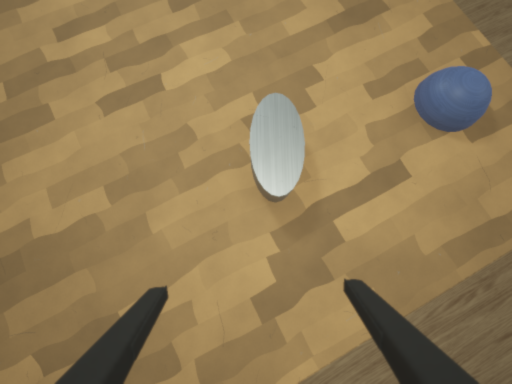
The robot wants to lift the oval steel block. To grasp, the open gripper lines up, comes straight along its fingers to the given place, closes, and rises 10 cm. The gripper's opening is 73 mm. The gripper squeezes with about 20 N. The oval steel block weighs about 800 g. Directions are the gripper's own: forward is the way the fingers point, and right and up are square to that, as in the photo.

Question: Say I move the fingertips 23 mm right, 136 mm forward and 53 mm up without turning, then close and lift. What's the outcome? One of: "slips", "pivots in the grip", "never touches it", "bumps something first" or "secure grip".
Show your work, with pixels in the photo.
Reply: Open fingertips: [236, 147] and [313, 145]
Their height above the table: 6 mm
Way in: clear.
The fingers overlap it by 28 mm from their tips.
Width at the pads: 45 mm
Once gripped, the pads press on it head-on.
Weight: about 800 g
Center of mass: [275, 149]
The pads can hold that.
Answer: secure grip

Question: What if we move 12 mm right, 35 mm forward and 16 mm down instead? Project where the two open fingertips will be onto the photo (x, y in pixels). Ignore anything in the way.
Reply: [213, 275] and [338, 270]

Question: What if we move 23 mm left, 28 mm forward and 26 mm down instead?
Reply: [149, 302] and [279, 296]

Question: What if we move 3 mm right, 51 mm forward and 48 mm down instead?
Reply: [207, 303] and [314, 299]
